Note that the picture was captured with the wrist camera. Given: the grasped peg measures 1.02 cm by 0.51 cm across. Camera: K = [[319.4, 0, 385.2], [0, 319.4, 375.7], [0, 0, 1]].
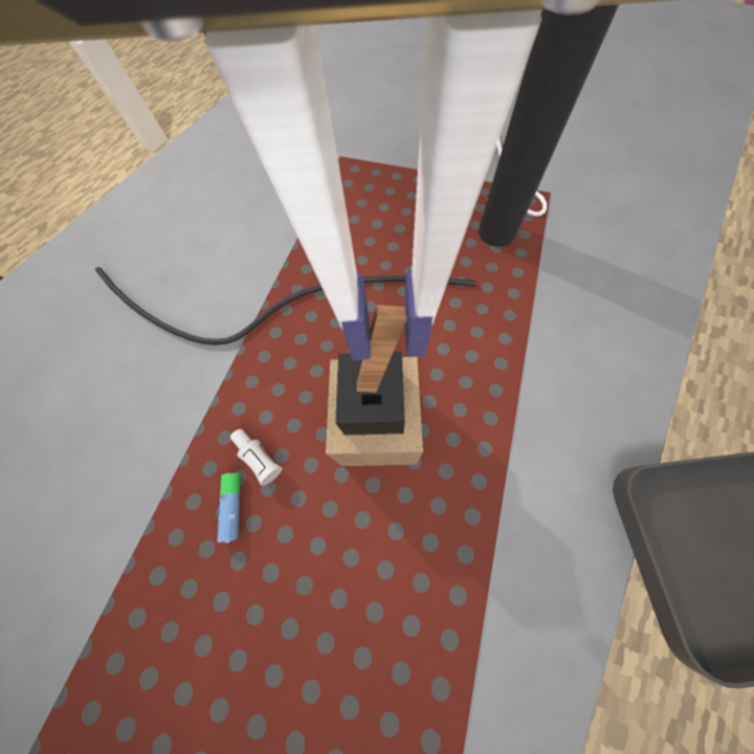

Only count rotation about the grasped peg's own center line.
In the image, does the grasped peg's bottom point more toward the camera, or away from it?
away
